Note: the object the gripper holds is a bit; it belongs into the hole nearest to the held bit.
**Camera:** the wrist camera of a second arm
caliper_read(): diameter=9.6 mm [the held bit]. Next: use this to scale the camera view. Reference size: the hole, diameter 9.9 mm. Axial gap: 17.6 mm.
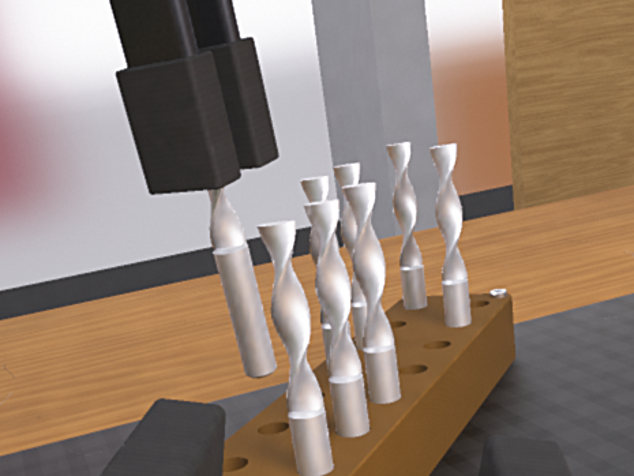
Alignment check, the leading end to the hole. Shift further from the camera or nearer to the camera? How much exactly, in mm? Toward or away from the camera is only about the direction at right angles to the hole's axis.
Nearer, 0.4 mm

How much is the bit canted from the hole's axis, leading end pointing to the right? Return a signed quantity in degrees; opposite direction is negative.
4

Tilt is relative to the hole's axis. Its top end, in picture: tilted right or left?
left

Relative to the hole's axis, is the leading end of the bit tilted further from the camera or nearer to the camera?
Further
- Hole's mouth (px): (273, 428)
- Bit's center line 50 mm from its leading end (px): (219, 203)
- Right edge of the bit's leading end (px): (274, 369)
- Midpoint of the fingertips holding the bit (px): (215, 175)
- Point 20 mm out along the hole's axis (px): (262, 364)
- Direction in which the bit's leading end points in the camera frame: [0.21, 0.86, 0.48]
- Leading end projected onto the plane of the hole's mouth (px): (271, 428)
